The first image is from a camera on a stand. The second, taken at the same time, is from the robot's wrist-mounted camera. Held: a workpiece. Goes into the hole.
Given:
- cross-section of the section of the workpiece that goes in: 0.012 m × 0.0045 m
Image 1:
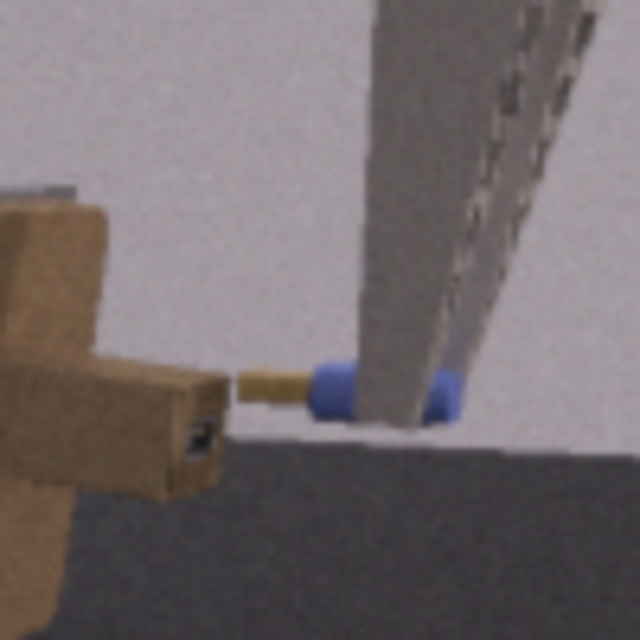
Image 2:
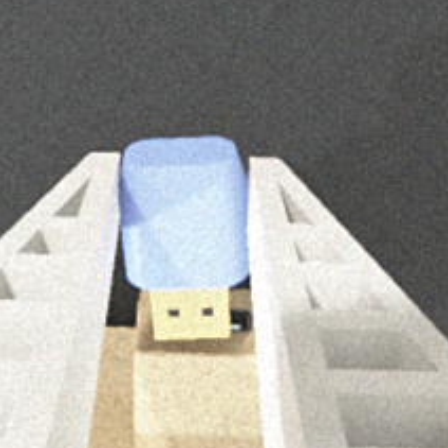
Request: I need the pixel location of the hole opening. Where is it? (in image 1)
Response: (200, 437)
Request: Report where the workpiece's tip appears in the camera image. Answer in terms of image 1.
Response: (244, 384)
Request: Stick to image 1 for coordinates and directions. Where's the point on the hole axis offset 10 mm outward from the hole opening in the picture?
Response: (262, 447)
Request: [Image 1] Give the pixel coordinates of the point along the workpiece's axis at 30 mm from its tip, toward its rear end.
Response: (433, 398)
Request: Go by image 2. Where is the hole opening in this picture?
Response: (212, 319)
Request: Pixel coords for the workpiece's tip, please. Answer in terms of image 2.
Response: (192, 329)
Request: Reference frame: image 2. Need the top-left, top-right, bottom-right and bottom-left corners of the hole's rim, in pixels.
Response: (176, 309), (247, 311), (248, 329), (175, 327)
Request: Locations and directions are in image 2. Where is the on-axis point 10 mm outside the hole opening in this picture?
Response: (214, 271)
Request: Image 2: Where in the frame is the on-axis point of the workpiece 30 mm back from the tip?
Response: (181, 172)
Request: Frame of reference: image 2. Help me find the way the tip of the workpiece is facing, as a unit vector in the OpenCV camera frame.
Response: [0.05, 0.83, 0.56]
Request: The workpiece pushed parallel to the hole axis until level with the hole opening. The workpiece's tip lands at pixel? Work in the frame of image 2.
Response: (191, 352)
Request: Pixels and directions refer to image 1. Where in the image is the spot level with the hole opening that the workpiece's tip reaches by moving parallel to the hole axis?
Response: (215, 380)
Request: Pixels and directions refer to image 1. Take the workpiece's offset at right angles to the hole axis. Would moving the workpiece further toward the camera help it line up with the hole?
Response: Yes
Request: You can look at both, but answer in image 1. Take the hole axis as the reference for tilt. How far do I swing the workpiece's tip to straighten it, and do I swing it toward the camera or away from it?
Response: 4°, away from the camera
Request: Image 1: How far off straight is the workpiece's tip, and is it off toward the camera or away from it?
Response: 4°, toward the camera
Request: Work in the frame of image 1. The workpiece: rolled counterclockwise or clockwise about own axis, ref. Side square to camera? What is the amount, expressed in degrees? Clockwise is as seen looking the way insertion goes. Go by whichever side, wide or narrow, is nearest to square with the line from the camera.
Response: Can't tell exactly from this view: somewhere between 1° clockwise and 38° counterclockwise. A closer look or another angle would help.
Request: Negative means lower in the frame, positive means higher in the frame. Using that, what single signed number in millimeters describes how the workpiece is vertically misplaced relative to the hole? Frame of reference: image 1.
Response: +9.2 mm
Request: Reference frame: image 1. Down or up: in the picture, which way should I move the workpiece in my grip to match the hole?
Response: down
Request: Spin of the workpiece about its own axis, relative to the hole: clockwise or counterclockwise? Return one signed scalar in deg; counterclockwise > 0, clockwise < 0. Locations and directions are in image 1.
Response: 0
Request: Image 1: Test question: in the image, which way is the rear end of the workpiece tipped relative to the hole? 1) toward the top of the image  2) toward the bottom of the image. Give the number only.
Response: 1
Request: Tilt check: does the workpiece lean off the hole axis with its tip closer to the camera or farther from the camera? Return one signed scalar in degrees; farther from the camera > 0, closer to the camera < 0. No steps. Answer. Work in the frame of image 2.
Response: 4
